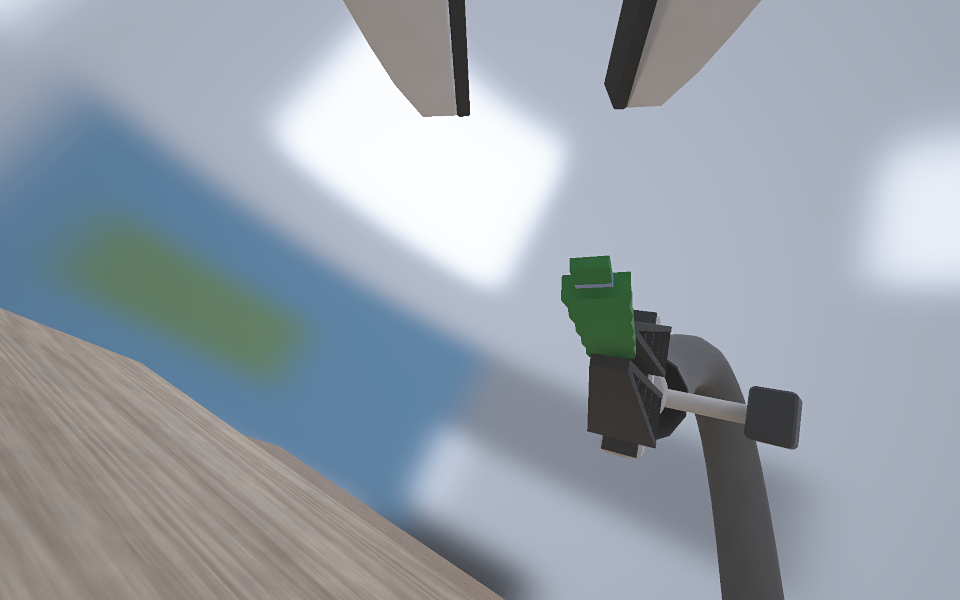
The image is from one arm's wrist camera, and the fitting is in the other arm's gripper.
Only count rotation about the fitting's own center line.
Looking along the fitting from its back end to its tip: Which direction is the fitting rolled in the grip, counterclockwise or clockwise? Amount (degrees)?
clockwise, 10 degrees
